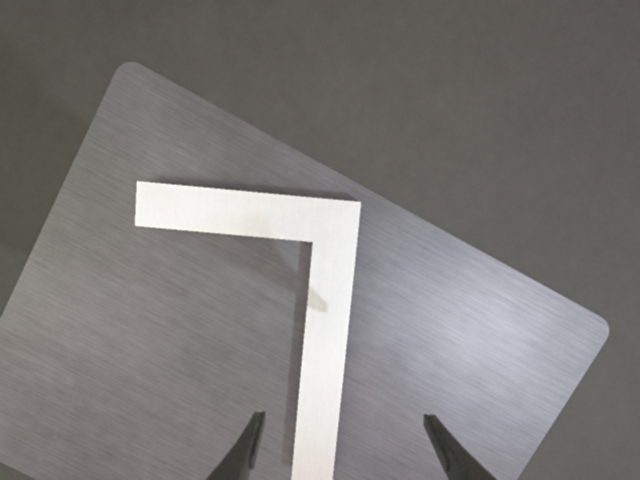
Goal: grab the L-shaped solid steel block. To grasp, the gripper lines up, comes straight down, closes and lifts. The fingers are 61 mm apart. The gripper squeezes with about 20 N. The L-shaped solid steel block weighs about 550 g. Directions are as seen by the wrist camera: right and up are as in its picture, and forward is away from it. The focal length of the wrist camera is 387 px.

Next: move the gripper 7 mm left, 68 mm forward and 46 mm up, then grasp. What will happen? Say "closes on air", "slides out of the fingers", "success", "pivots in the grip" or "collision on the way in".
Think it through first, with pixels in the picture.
Open fingertips: (270, 280) and (379, 281)
Their height above the table: 6 mm
Way in: clear.
The fingers overlap it by 5 mm from their tips.
Width at the pads: 23 mm
Once gripped, the pads press on it head-on.
Weight: about 550 g
Center of mass: (289, 295), 25 mm horizontally from the middle of where it's gripped
The pads can hold that.
Answer: success
